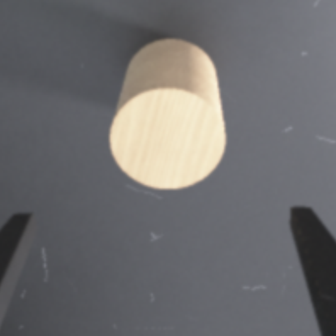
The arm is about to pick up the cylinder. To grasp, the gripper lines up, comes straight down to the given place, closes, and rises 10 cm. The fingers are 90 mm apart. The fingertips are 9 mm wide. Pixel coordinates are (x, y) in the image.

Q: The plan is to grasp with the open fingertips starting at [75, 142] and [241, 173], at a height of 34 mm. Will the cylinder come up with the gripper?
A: No
